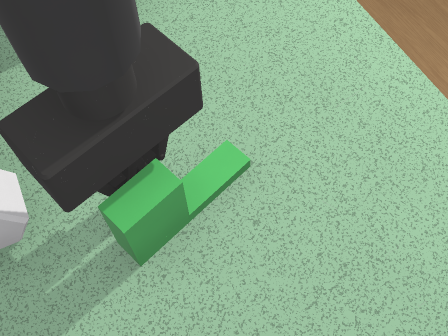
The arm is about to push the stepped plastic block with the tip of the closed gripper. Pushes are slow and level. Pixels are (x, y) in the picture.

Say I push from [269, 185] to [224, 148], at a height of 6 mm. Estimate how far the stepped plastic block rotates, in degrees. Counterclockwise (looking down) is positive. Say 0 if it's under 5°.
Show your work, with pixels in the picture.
In the picture, it goes mostly left.
The center of mass is at [160, 207]. Projected to the push's height, it's at [164, 219].
The push's line passes above the center of mass.
Pushing left, above the center of mass, turns it counterclockwise.
Answer: 23
